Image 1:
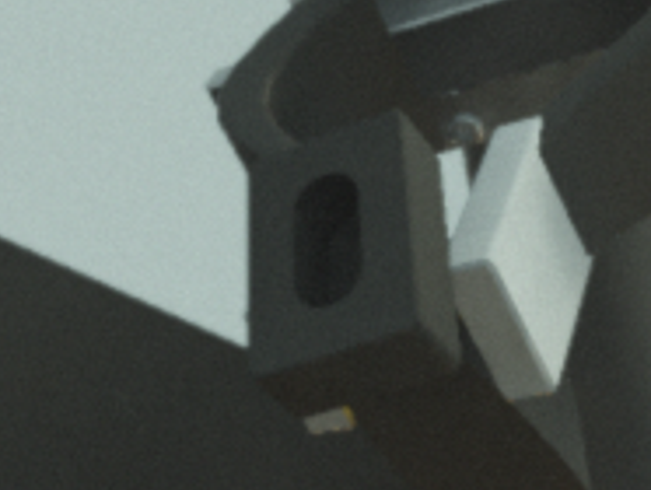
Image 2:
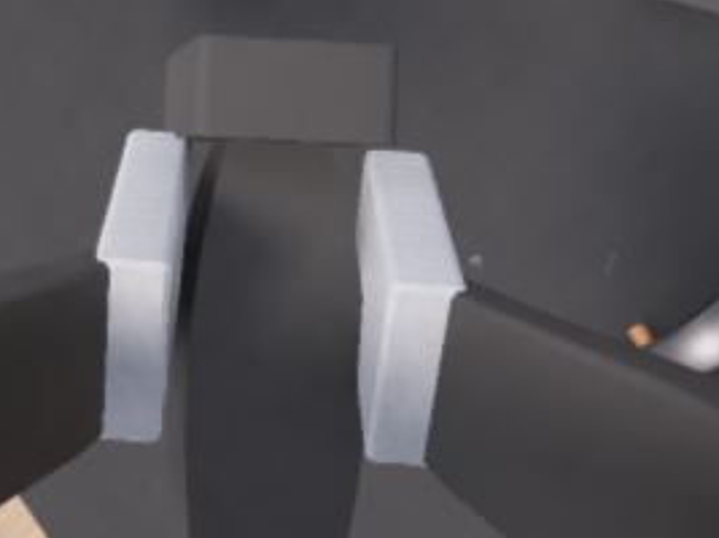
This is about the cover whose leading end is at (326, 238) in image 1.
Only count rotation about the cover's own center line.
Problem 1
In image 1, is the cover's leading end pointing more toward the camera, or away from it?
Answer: toward

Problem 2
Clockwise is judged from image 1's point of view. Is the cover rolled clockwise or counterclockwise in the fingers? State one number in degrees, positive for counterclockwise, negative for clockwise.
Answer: +8

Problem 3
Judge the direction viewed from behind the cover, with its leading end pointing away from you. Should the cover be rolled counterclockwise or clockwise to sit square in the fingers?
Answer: counterclockwise
